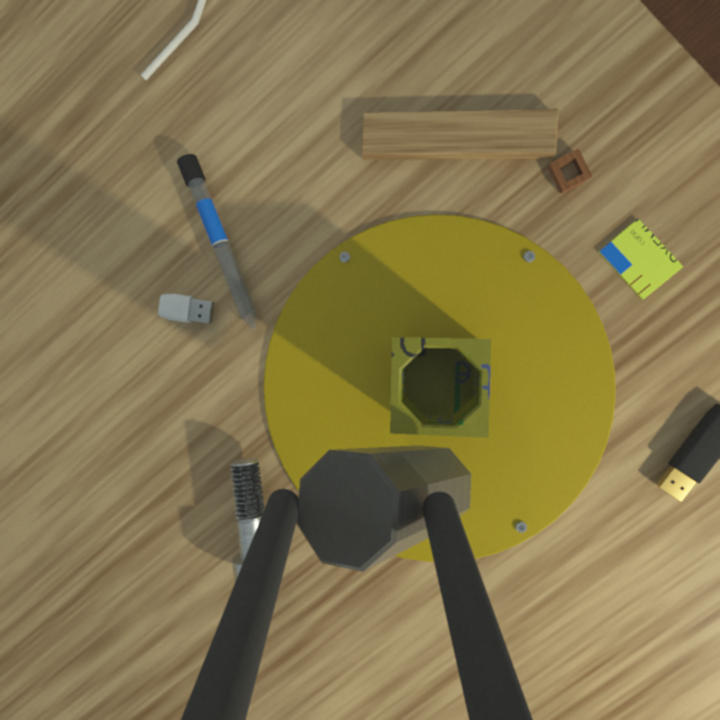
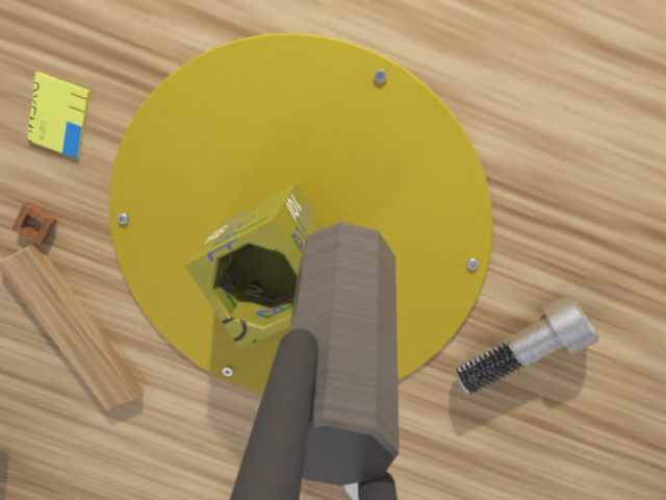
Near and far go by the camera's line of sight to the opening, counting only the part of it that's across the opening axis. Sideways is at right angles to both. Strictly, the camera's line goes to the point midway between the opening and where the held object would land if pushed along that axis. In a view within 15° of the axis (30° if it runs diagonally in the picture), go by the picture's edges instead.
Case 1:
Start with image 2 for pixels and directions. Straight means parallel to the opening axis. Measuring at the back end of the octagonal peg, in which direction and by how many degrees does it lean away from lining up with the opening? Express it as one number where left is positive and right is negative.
-9°
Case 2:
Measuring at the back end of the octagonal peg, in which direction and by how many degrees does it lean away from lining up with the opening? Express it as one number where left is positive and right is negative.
-9°
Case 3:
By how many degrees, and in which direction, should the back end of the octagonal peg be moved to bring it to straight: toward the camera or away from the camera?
19°, toward the camera
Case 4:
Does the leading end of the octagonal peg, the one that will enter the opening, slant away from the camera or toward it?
toward
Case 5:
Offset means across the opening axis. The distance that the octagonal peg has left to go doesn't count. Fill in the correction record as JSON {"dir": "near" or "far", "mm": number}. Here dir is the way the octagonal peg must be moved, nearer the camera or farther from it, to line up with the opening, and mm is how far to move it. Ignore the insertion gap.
{"dir": "far", "mm": 29.2}
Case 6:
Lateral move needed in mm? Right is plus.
-27.5 mm
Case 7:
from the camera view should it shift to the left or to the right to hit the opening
to the left
